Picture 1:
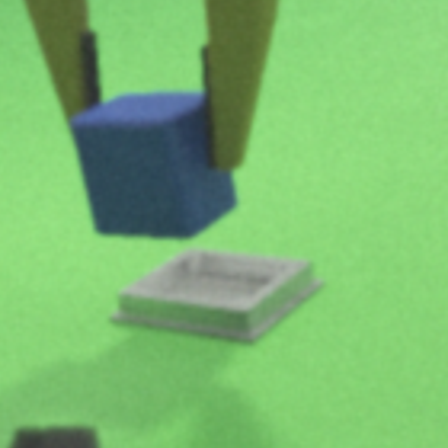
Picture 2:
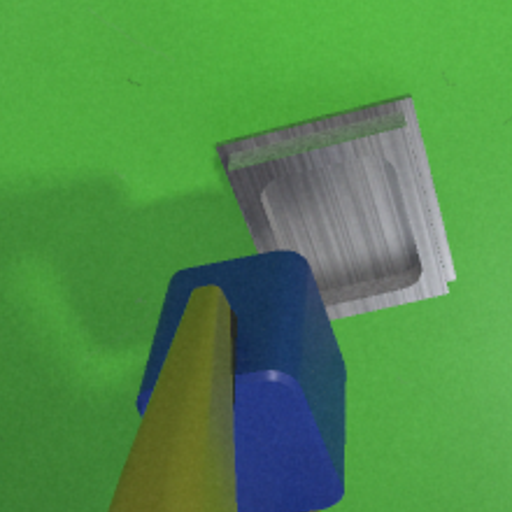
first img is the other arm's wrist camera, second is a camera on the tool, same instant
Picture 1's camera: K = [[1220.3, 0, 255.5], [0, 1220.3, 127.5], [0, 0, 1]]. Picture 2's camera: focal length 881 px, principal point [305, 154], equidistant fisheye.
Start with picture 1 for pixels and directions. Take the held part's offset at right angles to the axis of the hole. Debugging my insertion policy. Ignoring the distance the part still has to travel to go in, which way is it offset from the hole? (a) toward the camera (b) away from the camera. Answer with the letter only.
a
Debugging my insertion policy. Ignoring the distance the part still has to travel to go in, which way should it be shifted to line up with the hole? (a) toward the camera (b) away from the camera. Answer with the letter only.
b
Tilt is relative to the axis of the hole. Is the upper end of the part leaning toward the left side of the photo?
Yes
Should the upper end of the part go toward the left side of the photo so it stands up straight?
No
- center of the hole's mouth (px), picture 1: [215, 276]
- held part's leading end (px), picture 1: [167, 220]
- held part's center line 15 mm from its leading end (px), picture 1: [154, 160]
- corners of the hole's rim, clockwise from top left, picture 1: [137, 289], [191, 253], [292, 264], [241, 303]
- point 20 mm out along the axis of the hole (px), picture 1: [204, 201]
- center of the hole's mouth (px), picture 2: [344, 236]
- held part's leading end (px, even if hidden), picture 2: [260, 327]
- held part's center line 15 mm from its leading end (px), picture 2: [251, 391]
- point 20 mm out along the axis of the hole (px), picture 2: [349, 309]
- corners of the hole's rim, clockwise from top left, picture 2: [254, 183], [390, 150], [426, 283], [304, 311]
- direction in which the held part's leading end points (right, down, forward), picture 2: [0.05, -0.49, 0.87]
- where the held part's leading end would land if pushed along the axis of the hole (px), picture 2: [264, 251]
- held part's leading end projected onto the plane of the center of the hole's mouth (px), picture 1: [178, 300]
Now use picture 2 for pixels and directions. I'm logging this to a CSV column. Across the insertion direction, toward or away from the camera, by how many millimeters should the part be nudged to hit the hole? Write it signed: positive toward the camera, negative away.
3
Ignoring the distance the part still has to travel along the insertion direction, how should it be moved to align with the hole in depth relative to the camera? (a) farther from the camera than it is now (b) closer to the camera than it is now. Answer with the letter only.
b
